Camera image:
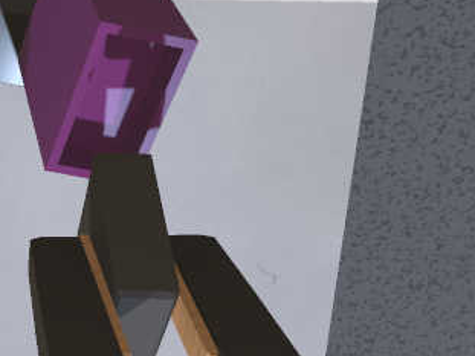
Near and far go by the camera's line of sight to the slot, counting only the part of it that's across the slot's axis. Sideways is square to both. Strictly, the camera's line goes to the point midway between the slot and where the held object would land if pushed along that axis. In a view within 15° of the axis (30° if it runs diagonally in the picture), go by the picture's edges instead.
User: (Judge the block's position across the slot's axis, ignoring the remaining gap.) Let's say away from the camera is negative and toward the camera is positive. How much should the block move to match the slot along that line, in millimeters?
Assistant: +8.5 mm
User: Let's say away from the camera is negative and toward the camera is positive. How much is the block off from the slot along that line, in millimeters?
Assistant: -8.5 mm
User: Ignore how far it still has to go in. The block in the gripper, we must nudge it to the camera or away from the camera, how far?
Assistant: To the camera, 8.5 mm.
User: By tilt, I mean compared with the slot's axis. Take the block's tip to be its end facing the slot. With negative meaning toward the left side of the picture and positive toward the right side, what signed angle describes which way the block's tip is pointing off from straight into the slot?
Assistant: +8°
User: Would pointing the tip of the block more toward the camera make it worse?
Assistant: Yes
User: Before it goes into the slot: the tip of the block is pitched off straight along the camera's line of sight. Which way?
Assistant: Toward the lens
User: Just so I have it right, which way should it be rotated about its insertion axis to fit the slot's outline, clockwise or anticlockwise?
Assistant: Clockwise
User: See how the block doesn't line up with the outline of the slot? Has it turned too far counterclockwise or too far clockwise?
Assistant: counterclockwise
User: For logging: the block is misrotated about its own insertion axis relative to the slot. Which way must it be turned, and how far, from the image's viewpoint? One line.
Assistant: clockwise 13 degrees
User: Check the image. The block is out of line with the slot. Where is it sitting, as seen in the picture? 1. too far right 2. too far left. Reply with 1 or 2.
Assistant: 2
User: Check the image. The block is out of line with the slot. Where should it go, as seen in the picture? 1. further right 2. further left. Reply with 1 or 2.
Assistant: 1
